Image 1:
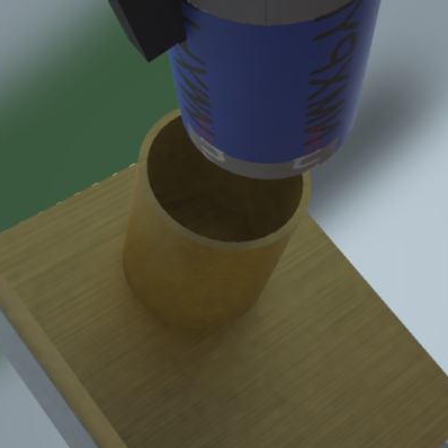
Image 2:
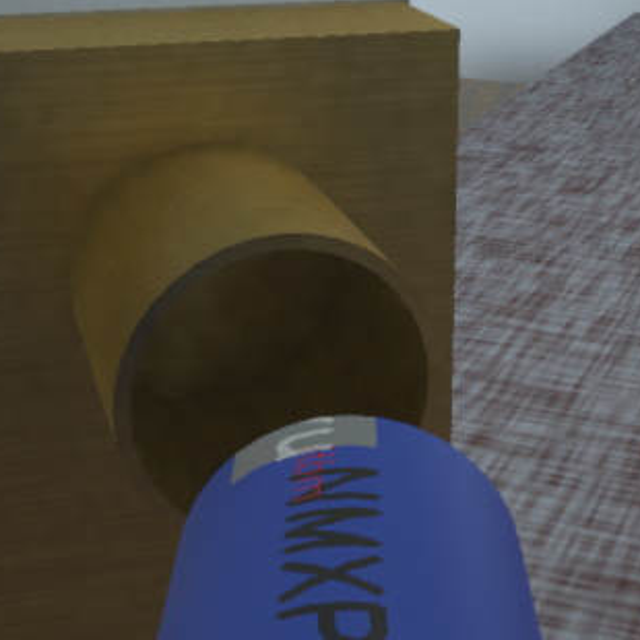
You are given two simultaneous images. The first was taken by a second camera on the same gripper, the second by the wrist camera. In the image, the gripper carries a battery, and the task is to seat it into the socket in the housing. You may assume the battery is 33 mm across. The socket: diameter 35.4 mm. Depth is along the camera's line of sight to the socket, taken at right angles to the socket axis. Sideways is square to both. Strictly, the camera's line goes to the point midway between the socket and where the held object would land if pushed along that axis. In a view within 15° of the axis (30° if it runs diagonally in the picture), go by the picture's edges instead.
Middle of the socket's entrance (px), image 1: [226, 172]
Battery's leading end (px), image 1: [268, 98]
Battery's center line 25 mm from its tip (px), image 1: [268, 16]
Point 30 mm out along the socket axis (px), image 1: [256, 84]
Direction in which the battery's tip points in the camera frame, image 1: [0.01, 0.31, 0.95]
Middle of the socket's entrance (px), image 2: [283, 396]
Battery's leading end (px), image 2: [349, 574]
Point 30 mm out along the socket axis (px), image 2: [359, 520]
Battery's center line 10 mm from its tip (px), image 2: [349, 632]
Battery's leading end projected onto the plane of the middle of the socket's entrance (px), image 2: [271, 434]
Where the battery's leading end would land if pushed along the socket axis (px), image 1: [234, 190]

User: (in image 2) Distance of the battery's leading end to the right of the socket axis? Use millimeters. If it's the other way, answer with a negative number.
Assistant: -3.4

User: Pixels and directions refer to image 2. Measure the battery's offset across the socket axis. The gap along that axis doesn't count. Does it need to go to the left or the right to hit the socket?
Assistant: right

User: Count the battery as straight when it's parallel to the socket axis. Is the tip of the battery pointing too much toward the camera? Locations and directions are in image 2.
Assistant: No

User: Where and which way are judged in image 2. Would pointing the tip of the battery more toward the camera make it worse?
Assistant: No

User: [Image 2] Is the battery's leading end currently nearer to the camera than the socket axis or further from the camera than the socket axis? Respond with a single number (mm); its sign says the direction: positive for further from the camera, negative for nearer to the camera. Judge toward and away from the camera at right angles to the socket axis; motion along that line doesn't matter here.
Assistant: 3.5

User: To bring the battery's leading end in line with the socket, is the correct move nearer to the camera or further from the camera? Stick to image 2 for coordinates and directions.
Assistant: Nearer

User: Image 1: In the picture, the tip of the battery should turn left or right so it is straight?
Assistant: left

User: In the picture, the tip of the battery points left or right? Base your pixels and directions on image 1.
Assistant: right
